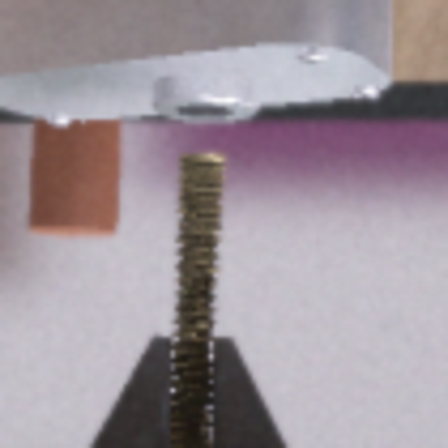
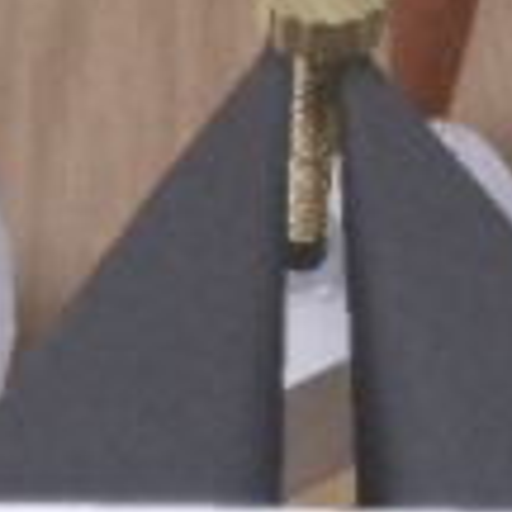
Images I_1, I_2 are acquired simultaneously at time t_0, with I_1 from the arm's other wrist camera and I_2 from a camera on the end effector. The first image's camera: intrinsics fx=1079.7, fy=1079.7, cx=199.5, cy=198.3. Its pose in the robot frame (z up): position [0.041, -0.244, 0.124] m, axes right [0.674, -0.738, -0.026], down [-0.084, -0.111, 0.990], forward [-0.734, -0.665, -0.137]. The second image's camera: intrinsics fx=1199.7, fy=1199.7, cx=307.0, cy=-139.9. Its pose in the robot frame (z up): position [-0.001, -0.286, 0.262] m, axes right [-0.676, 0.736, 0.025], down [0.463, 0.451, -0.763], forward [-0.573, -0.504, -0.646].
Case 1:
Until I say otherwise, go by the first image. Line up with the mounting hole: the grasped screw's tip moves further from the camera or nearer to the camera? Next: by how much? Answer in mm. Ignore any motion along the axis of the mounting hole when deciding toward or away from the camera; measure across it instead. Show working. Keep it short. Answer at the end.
The first image: leading end at (202, 156), mounting hole at (204, 111)
The second image: leading end at (303, 222), mounting hole at (301, 246)
Let g be the gap along the axis, d the offset away from the first image's camera, and s the offset to the right in the first image
s ≈ -0.1 mm
In the first image it looks 7.1 mm out along the axis: 0.98 g + 0.22 d = 7.1
In the second image it looks 3.8 mm out along the axis: 0.53 g + 0.85 d - 0.02 s = 3.8
Solving: g = 7.3 mm, d = -0.1 mm
=> 0.1 mm further
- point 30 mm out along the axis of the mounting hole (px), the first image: (199, 299)
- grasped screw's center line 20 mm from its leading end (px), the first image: (196, 282)
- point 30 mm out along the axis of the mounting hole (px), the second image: (305, 133)
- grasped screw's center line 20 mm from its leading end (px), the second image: (309, 142)
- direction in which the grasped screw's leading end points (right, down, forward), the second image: [-0.05, 0.78, 0.62]
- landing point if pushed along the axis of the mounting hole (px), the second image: (302, 247)
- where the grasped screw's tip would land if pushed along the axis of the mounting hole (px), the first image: (204, 111)
